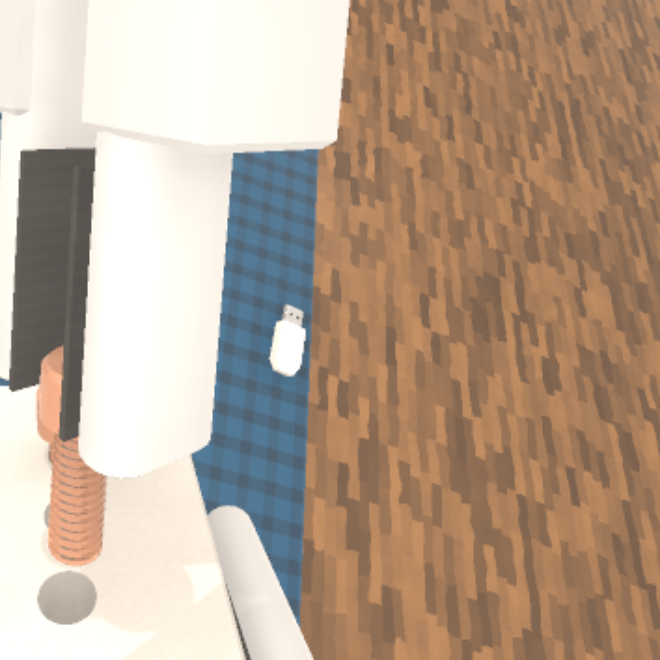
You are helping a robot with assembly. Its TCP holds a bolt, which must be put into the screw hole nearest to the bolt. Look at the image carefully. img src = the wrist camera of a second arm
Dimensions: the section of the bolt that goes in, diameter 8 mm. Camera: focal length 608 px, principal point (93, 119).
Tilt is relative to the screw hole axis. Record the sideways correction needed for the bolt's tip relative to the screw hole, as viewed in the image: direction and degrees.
Right, 4°
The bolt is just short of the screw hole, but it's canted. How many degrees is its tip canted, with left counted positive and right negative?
+4°
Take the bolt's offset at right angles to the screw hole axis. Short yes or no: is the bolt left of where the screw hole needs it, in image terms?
No
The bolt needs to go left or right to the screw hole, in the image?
Left
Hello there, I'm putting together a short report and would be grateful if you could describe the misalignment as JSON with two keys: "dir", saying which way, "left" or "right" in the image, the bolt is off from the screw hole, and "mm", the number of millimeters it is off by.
{"dir": "right", "mm": 1.3}
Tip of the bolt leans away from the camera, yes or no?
No
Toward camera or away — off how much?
0.7 mm away from the camera.
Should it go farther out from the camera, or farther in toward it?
Farther in toward the camera, 0.7 mm.
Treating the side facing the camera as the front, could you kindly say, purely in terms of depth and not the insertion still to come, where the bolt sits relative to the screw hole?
Behind it
